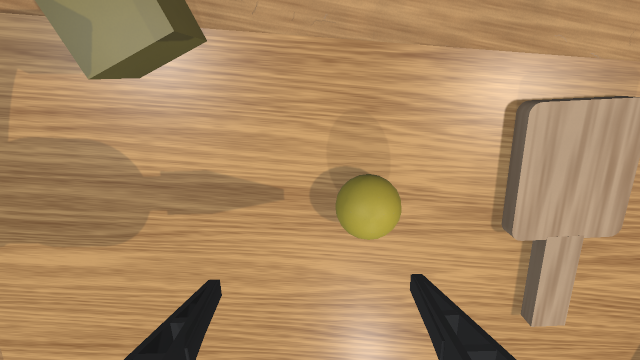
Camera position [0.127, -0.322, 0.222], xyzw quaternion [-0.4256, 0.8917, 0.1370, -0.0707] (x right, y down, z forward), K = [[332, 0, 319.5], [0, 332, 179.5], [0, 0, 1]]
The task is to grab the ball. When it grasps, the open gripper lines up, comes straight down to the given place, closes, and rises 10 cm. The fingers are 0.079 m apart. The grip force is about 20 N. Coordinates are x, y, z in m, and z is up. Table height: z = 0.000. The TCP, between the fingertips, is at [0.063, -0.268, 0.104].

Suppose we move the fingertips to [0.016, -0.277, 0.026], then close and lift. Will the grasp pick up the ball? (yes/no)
no
